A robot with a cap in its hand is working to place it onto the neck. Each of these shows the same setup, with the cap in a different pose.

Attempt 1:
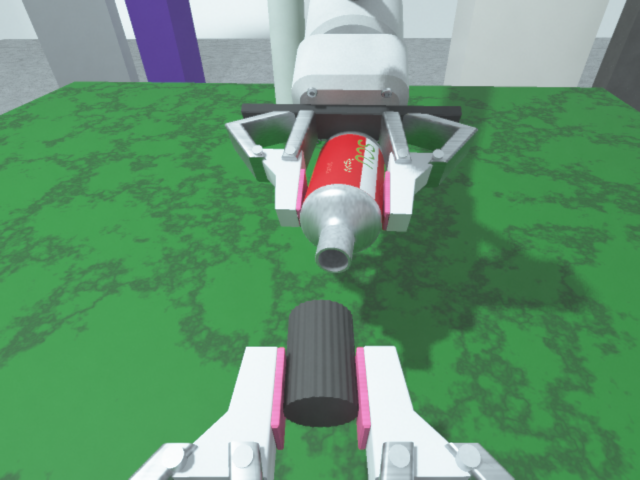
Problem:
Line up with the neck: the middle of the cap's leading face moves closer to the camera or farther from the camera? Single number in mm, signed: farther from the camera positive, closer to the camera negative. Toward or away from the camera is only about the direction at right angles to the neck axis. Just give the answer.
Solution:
+1.6

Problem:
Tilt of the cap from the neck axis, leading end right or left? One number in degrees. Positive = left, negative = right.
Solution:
+9

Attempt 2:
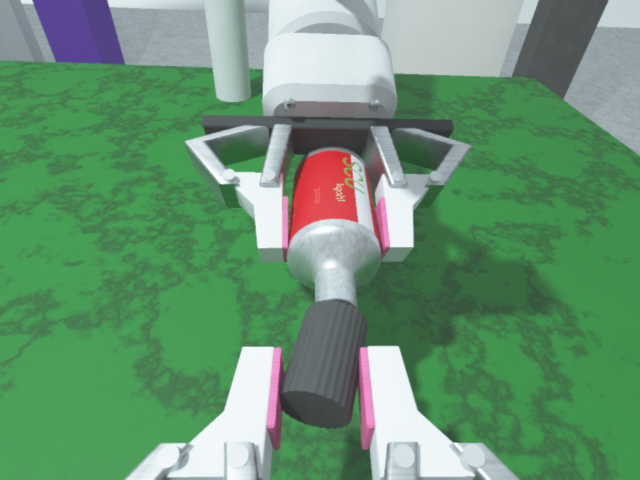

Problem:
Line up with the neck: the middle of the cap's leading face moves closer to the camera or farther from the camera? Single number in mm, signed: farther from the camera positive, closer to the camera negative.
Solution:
0.0

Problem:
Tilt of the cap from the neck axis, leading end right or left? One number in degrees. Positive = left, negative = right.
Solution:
-14

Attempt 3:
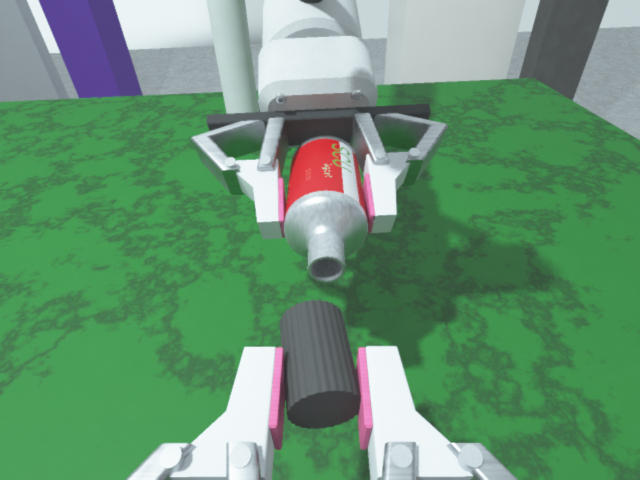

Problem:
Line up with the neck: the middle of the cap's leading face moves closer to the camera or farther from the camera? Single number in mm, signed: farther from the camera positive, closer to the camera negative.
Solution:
0.0

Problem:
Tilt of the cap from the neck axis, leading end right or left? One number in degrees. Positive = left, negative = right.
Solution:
+8

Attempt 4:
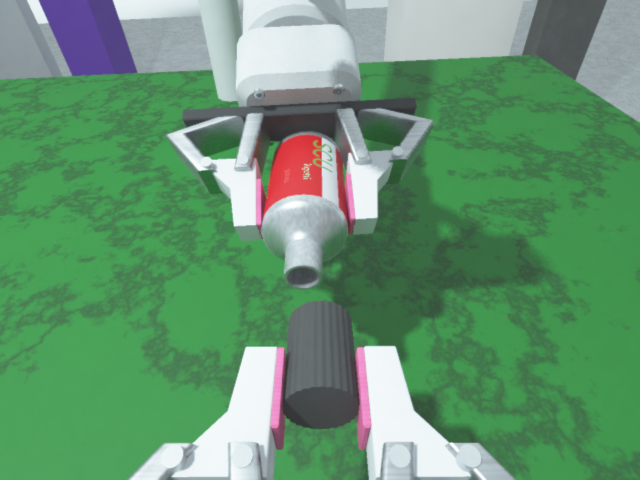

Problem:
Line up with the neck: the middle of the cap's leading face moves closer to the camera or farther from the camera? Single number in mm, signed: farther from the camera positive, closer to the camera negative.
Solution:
+0.3

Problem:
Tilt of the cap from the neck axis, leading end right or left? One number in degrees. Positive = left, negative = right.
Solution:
0

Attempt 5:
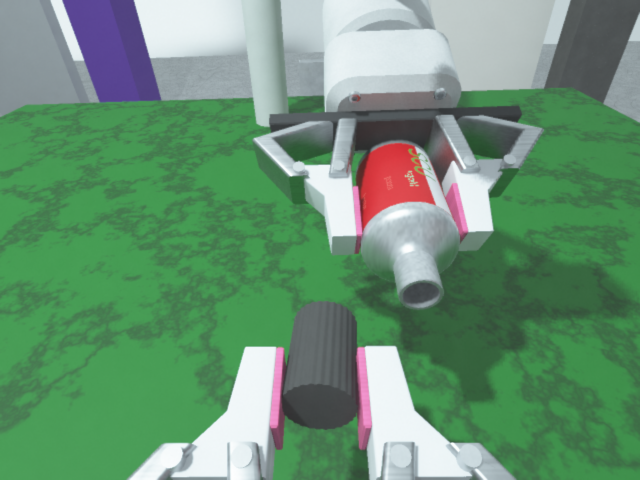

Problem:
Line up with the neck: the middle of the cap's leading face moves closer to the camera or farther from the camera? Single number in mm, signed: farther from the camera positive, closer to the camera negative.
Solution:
-6.3

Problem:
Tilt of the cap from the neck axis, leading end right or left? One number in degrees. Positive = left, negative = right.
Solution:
-1

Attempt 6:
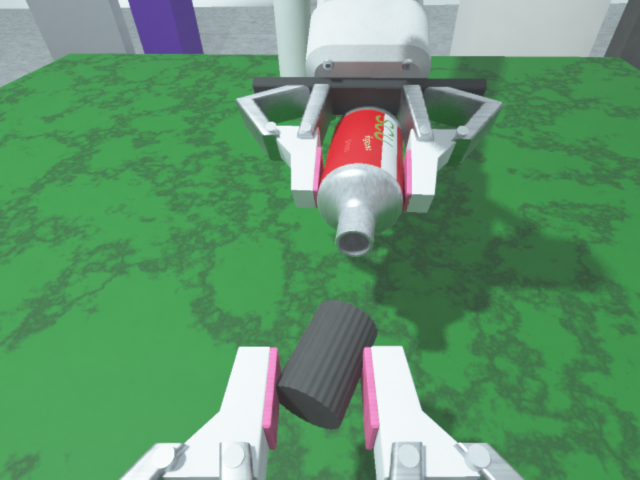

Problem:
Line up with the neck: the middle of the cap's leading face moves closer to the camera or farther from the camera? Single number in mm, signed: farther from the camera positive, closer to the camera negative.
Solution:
-4.3

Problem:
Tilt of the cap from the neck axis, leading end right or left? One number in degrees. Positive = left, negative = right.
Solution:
-16

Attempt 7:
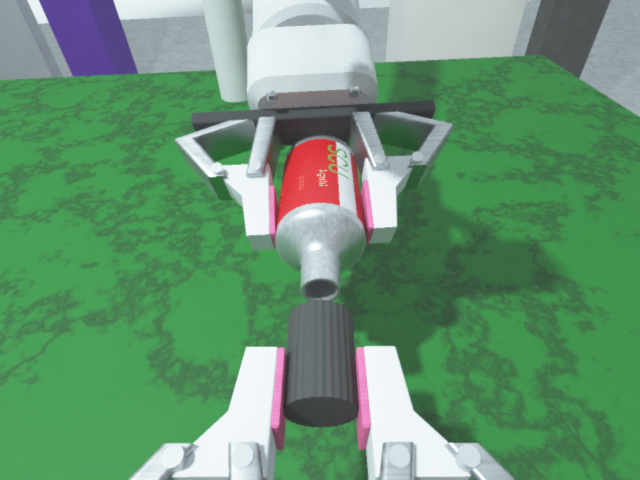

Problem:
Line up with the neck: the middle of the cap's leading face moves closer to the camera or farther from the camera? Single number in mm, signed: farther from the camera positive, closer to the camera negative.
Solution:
0.0

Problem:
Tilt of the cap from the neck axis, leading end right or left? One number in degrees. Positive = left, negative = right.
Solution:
0

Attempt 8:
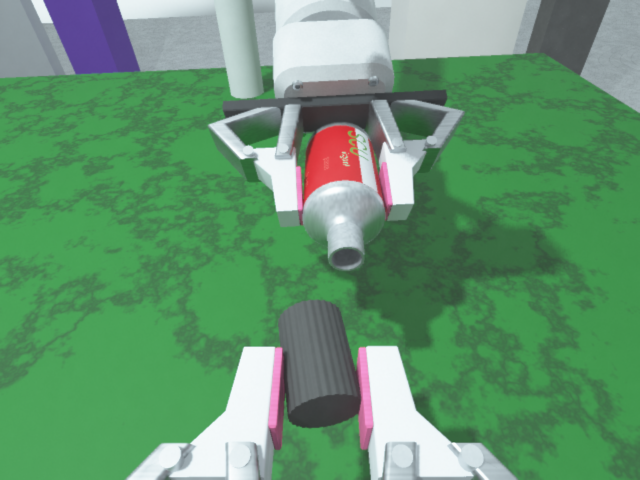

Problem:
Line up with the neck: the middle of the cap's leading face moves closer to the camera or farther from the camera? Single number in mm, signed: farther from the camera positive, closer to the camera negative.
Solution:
+2.6

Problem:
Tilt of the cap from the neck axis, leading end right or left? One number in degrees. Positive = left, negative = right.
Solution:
+10
